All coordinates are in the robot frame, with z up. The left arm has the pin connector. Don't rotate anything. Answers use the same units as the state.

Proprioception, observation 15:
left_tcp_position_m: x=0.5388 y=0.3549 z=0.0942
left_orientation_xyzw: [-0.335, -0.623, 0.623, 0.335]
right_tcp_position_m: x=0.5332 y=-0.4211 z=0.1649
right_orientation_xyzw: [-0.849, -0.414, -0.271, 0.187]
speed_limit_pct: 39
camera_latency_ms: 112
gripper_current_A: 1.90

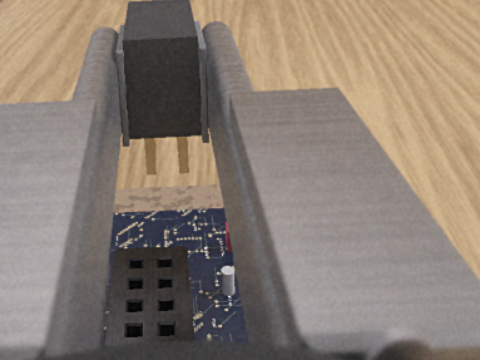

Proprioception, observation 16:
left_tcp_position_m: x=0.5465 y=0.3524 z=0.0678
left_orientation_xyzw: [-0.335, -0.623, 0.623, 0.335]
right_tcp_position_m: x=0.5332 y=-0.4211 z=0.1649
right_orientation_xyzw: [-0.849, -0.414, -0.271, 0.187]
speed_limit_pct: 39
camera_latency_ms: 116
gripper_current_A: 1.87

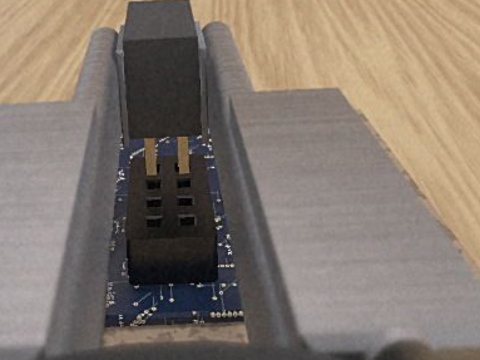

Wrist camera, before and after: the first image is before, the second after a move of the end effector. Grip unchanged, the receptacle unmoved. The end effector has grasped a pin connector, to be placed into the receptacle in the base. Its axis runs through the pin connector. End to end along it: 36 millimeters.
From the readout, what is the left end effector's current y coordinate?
0.3524
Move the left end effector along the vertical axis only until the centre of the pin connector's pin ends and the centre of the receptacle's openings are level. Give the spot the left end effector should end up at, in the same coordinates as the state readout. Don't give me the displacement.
x=0.5465 y=0.3524 z=0.0593
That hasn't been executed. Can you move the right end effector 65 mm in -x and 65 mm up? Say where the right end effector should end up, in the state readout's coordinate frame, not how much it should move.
x=0.4682 y=-0.4211 z=0.2299
